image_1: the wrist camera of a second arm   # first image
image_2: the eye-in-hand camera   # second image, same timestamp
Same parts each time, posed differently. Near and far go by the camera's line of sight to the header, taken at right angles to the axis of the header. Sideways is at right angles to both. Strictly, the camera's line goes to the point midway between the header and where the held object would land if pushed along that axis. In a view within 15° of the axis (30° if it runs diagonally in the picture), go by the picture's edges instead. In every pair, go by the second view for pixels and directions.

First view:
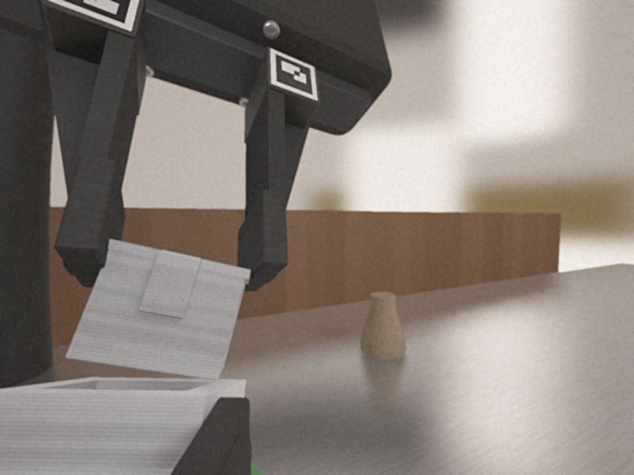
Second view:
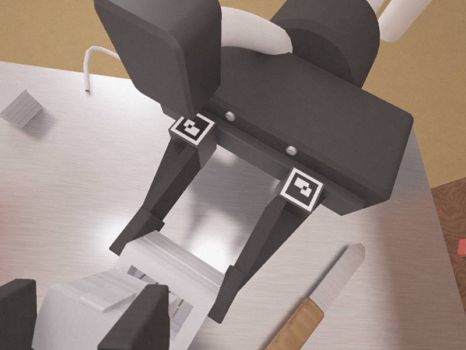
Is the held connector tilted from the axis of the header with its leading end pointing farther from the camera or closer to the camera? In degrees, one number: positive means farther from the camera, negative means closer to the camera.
2

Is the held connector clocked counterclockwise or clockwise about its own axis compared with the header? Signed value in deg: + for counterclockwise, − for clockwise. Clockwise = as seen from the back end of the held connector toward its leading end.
15

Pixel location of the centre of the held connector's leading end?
(138, 302)

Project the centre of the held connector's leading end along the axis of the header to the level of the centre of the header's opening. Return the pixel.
(145, 296)

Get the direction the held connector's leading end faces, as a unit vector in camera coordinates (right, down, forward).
[0.21, 0.17, 0.96]

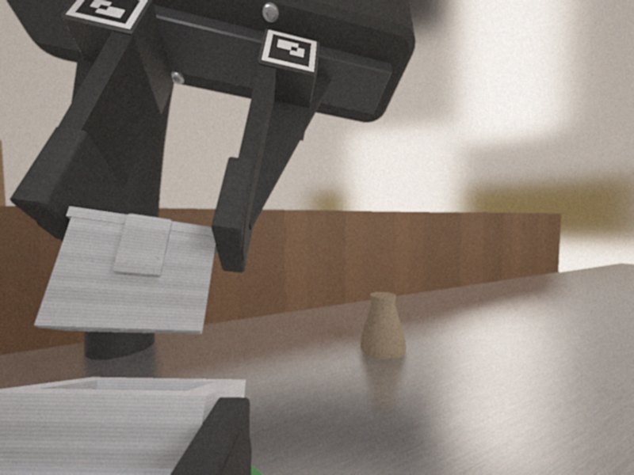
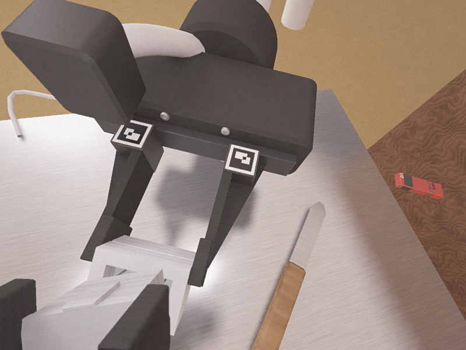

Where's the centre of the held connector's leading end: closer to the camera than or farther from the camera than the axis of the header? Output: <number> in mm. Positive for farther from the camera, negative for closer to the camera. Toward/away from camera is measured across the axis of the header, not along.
-3.9

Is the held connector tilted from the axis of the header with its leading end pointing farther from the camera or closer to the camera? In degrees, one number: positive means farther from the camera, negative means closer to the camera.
0

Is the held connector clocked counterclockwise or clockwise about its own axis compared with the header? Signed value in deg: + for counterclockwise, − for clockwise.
22

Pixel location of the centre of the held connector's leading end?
(127, 295)

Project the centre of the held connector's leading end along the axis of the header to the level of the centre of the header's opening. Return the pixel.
(140, 282)

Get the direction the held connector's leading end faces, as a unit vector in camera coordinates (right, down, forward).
[-0.02, 0.05, 1.00]
